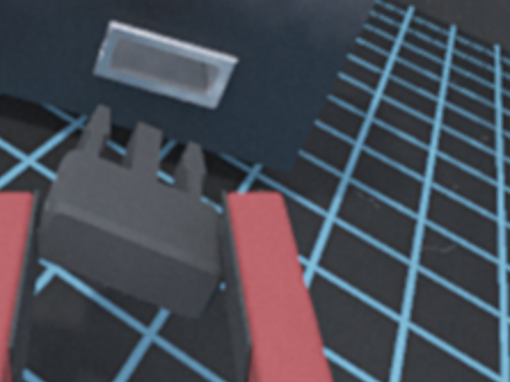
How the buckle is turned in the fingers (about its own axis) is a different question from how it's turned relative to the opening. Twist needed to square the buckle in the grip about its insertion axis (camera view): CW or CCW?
CCW
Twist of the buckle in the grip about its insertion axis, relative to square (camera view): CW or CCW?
CW
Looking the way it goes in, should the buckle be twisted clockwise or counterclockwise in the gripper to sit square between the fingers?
It should be twisted counterclockwise in the gripper.
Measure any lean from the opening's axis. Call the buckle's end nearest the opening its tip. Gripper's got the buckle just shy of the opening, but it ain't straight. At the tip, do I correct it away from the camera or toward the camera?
Toward
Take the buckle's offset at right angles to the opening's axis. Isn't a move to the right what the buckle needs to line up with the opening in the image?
Yes
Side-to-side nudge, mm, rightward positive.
4.8 mm
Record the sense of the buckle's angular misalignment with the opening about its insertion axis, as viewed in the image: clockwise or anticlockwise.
clockwise
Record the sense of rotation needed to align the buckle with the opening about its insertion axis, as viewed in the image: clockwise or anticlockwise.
anticlockwise
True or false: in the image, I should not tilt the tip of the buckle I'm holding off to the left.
False
